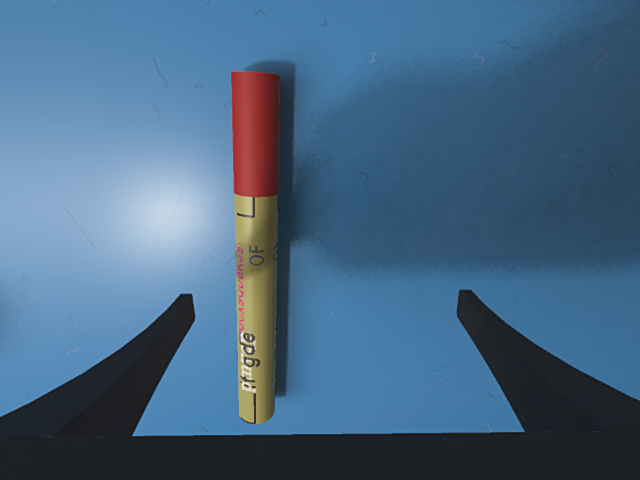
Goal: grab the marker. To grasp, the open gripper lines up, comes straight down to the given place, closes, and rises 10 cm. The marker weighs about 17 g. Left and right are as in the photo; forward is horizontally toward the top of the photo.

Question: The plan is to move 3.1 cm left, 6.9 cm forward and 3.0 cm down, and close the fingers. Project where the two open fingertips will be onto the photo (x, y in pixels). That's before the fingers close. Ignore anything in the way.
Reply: [111, 88] and [360, 83]

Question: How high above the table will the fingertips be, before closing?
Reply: 0.3 cm

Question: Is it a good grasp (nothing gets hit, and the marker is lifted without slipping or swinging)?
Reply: Yes

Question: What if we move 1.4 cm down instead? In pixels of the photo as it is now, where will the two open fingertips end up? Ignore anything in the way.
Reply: [206, 286] and [444, 283]
